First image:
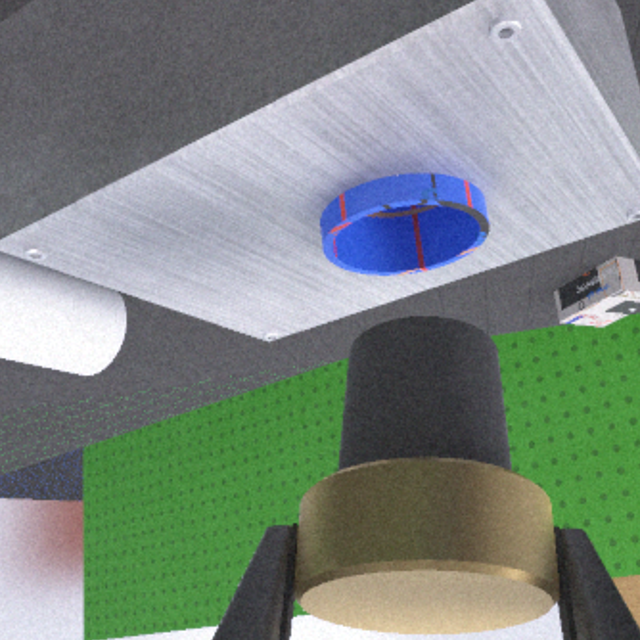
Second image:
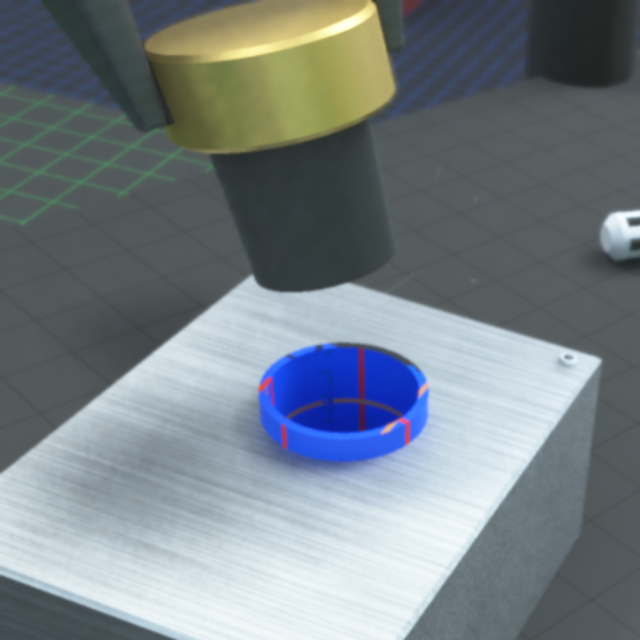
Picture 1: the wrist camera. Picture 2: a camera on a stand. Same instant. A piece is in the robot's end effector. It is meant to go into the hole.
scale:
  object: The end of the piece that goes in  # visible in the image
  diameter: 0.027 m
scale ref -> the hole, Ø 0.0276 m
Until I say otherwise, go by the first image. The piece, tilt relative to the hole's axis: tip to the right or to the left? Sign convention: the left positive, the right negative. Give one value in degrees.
-6

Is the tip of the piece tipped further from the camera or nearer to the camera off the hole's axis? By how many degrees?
Further, 15°

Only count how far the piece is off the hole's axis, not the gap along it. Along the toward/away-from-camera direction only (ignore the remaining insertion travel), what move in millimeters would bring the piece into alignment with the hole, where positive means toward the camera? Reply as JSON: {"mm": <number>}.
{"mm": -5.3}

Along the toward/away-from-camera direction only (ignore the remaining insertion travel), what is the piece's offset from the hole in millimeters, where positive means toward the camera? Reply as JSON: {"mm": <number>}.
{"mm": 5.3}

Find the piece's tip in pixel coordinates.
[423, 357]

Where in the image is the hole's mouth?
[406, 241]

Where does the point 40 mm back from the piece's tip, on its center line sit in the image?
[425, 595]

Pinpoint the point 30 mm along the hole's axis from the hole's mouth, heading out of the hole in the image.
[427, 396]

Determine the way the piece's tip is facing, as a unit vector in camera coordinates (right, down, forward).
[0.02, -0.85, 0.52]

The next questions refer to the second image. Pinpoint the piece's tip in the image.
[325, 261]

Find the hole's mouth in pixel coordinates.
[344, 388]

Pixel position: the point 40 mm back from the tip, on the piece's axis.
[260, 32]

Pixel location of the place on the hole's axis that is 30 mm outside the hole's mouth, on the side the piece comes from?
[341, 246]

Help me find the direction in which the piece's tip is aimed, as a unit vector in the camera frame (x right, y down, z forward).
[0.14, 0.84, 0.53]

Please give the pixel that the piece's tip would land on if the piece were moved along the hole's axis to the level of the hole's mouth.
[329, 374]

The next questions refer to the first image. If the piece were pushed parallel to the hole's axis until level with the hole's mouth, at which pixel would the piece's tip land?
[405, 228]

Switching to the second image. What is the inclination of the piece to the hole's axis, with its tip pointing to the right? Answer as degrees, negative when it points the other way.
13
